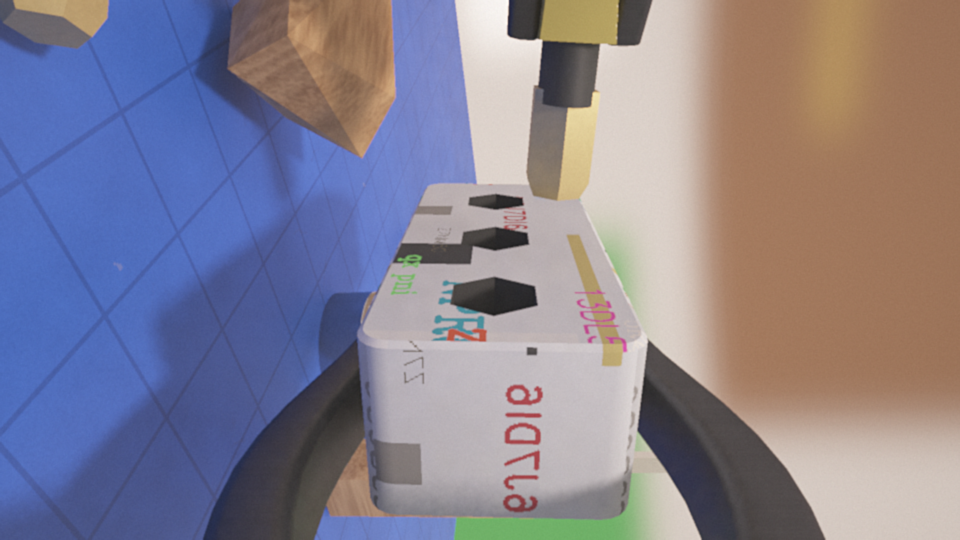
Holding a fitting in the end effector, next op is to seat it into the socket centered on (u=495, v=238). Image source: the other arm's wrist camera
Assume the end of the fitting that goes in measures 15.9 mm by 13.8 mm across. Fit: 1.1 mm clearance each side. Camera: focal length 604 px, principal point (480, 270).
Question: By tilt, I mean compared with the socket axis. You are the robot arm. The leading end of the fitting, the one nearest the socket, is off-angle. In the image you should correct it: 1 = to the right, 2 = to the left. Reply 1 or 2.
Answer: 1
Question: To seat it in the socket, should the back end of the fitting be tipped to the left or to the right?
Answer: left
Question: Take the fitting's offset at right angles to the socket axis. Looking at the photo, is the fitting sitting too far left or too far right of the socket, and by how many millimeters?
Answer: Too far right, 13.8 mm
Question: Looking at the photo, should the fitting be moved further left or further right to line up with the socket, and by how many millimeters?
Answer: Further left, 13.8 mm
